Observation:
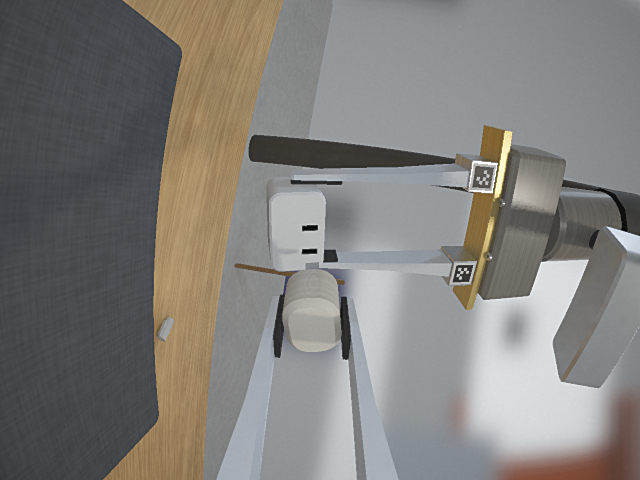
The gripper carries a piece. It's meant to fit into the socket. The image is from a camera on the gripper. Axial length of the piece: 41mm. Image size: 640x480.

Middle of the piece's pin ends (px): (313, 274)
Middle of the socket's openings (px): (309, 239)
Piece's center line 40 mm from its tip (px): (312, 330)
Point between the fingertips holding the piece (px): (312, 306)
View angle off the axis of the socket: 27°
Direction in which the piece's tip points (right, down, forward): [0.00, -0.45, 0.89]
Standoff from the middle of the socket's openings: 10 mm
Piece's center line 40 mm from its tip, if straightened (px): (331, 326)
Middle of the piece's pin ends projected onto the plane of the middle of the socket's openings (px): (310, 264)

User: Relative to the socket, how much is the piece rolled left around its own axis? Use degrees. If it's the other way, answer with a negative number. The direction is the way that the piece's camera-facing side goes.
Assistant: 8

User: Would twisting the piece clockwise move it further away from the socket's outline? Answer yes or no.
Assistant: No

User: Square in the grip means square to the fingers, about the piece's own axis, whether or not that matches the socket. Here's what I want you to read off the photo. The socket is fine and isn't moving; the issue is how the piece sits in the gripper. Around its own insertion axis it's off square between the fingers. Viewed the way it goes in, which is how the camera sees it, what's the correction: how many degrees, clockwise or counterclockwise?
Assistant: 8 degrees clockwise

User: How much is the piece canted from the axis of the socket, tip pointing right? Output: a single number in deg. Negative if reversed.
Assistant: 11

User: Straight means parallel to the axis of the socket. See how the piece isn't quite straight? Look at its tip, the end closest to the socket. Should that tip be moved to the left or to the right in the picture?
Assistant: Left

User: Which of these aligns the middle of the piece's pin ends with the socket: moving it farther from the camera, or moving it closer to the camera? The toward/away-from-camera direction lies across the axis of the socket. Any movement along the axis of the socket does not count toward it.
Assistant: Closer
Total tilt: 11°
